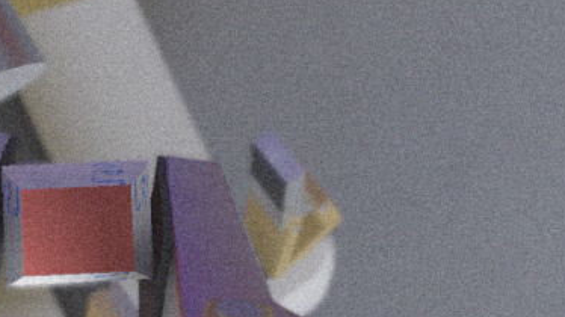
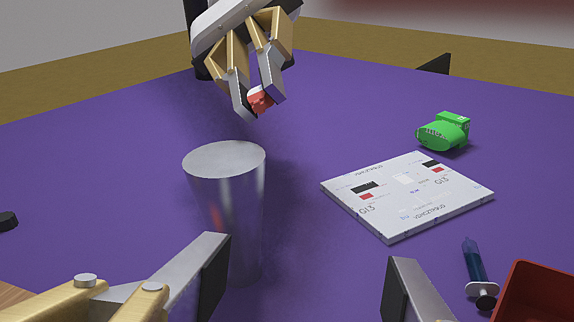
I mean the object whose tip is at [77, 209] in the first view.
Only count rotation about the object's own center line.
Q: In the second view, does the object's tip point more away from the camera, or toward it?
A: Toward

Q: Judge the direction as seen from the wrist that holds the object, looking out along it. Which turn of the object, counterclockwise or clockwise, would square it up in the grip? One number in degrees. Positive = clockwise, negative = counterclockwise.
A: +10.0
